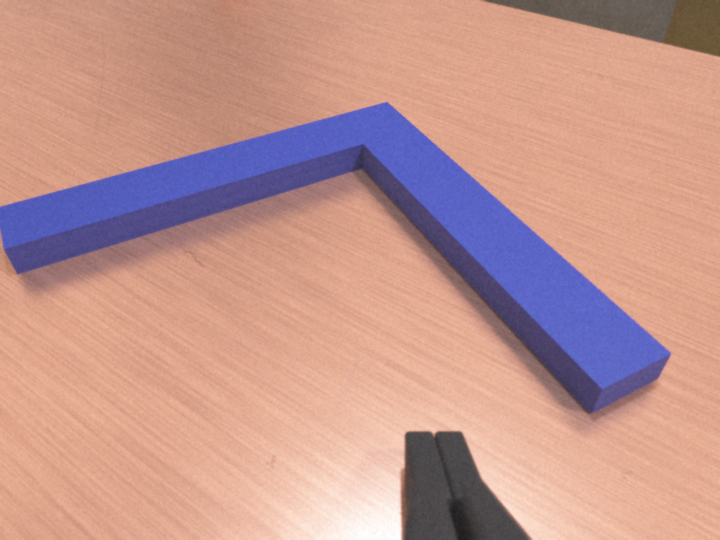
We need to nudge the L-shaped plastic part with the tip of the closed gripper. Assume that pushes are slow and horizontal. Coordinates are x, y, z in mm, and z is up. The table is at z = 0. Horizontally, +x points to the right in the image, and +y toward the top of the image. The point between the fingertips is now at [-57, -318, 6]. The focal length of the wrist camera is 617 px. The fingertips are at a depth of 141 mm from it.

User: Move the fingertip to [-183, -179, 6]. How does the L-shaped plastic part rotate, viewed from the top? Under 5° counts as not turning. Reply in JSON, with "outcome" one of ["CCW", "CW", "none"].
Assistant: {"outcome": "CW"}

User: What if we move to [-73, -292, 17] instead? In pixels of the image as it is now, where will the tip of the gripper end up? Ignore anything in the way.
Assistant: [362, 345]
